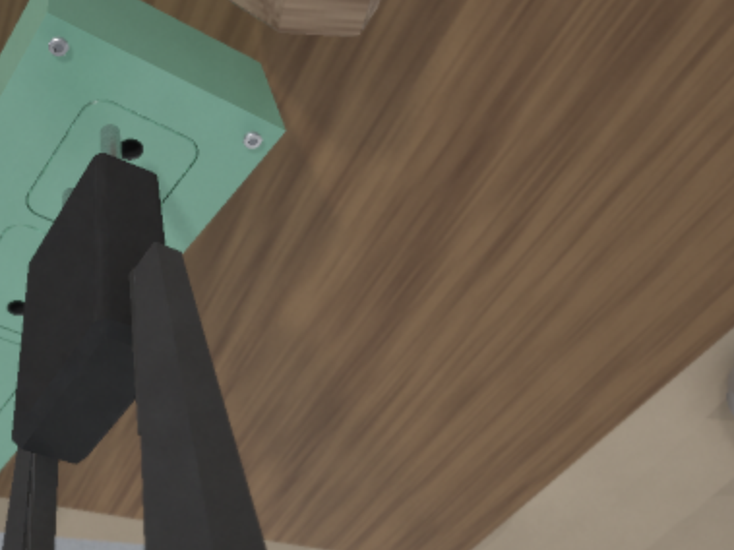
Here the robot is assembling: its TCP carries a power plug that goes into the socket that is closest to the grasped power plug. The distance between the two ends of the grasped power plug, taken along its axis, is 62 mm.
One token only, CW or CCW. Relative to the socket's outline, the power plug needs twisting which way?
CW
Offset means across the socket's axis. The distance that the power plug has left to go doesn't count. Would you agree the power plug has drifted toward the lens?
Yes
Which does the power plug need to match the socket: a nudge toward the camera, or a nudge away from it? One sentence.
It needs a nudge away from the camera.
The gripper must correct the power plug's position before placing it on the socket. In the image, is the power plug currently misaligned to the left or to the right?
To the left
